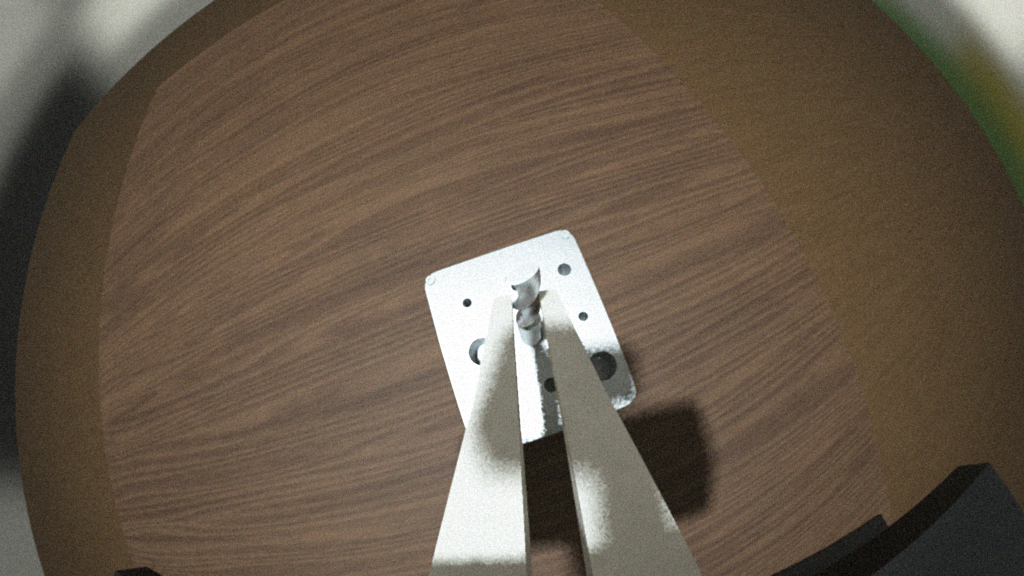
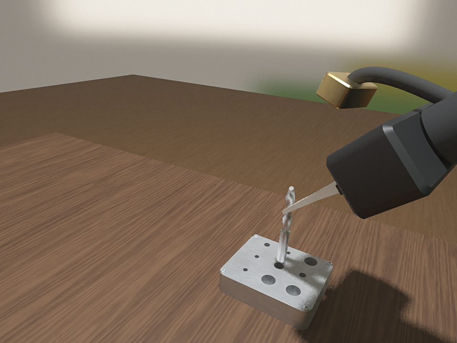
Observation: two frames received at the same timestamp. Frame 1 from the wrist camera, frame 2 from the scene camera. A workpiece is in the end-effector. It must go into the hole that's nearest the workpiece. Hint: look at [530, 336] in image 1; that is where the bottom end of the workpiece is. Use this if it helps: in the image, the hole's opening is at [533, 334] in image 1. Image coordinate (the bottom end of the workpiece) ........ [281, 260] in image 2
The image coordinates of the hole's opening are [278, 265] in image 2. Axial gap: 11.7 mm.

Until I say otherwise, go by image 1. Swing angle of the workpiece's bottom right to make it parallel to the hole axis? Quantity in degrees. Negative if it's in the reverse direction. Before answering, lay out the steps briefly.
Bottom at [530, 336]
50 mm back along its center line: [527, 315]
If it were straight, that would be at [527, 315]
The difference has a component of 0.0 px left
At about 2.22 px/mm, that's 0.0 / 2.22 = 0.0 mm
Its tail end leans asin(0.0 / 50) = 0° that way
Final answer: 0

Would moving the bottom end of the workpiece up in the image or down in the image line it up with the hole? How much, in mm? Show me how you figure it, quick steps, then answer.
Bottom at [530, 336], hole at [533, 334]
Gap along the axis ≈ 11.7 mm
Pushed straight in, it lands at [530, 340]
Its miss has a component of 5.8 px down in the image
Scale that way ≈ 1.6 px/mm
Offset = 5.8 / 1.6 = 3.6 mm
Final answer: Up, 3.6 mm
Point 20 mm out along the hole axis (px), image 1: [532, 327]
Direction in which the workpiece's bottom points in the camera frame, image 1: [0.07, 0.31, 0.95]
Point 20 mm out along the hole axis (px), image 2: [280, 253]
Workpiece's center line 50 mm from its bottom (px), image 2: [285, 227]
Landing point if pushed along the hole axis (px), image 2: [280, 267]

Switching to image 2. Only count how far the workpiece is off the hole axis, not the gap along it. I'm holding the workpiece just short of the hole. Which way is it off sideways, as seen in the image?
Right.

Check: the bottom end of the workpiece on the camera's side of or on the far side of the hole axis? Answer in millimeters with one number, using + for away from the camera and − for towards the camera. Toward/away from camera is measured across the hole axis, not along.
-3.4
